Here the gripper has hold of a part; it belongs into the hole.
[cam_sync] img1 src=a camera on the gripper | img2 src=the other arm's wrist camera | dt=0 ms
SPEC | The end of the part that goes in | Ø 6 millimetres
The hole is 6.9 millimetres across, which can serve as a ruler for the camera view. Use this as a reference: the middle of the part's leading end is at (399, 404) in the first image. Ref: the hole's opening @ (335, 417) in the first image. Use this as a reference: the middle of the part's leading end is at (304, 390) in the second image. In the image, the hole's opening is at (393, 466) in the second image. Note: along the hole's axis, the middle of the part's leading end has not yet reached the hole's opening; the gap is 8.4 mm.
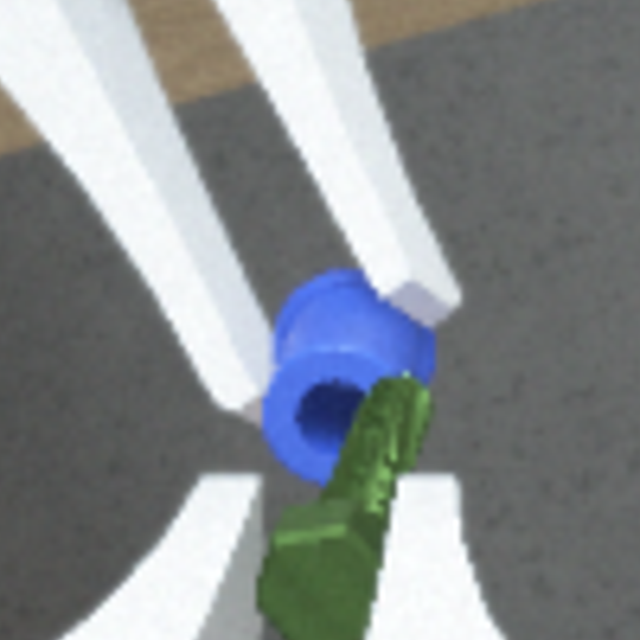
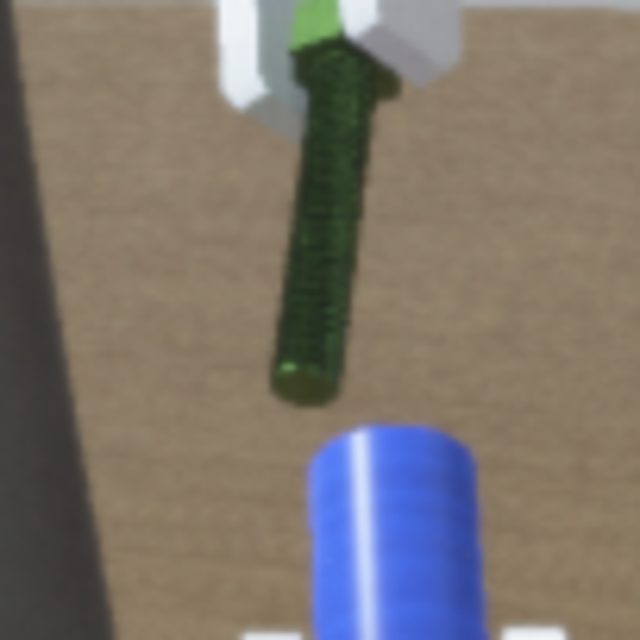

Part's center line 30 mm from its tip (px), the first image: (342, 545)
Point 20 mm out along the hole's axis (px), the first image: (317, 482)
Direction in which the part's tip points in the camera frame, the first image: [0.05, -0.31, 0.95]
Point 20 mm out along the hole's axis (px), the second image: (382, 258)
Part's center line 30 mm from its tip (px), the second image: (342, 99)
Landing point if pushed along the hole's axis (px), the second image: (307, 480)
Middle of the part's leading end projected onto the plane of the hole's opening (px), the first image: (404, 380)
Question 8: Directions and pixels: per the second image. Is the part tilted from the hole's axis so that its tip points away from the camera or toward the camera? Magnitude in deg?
0°
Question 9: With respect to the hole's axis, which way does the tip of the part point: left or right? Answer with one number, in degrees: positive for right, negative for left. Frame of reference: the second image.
-8
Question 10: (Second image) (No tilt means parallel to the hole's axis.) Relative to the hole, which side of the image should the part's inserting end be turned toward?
Right
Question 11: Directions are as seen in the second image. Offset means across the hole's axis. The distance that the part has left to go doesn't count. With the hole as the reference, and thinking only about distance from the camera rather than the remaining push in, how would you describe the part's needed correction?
Closer to the camera
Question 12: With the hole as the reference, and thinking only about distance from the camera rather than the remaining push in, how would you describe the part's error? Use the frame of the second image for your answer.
Further from the camera than the target
